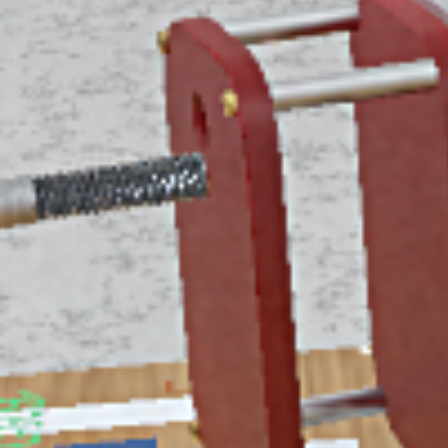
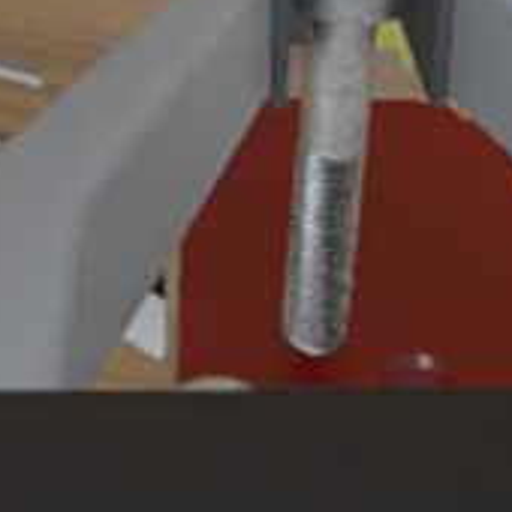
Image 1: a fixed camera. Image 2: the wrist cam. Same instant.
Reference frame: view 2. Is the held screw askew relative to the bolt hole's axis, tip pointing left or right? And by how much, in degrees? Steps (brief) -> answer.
Tip at (314, 332)
30 mm back along its center line: (333, 124)
If it were straight, that would be at (327, 125)
The difference has a component of 5.5 px right
At about 8.67 px/mm, that's 5.5 / 8.67 = 0.6 mm
Its rear end leans asin(0.6 / 30) = 1° that way, so its tip points left
Final answer: 1° left
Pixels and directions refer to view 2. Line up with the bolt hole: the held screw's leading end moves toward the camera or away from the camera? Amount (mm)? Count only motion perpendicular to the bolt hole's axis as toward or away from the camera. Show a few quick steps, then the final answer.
View 2: tip at (314, 332), bolt hole at (422, 385)
View 1: tip at (203, 174), bolt hole at (199, 121)
Let g be the gap along the axis, d the offset away from view 2's camera, and s the offset to the right in view 2
s ≈ -13.6 mm
In view 2 it looks 3.4 mm out along the axis: 0.73 g + 0.69 d + 0.04 s = 3.4
In view 1 it looks 8.5 mm across the axis (down is positive): 0.88 d - 0.47 s = 8.5
Solving: g = 3.1 mm, d = 2.4 mm
Final answer: 2.4 mm toward
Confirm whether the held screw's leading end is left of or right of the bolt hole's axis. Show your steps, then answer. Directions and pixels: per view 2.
Tip at (314, 332), bolt hole at (422, 385)
Gap along the axis ≈ 3.2 mm
Pushed straight in, it lands at (312, 352)
Its miss has a component of 112.1 px left
Scale that way ≈ 8.27 px/mm
Offset = 112.1 / 8.27 = 13.6 mm
Final answer: left
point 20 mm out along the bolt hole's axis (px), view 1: (79, 139)
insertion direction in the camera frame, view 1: [0.94, -0.15, 0.31]
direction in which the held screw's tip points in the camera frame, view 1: [0.95, -0.15, 0.29]
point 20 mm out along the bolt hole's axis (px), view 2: (436, 249)
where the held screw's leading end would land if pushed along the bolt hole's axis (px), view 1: (222, 172)
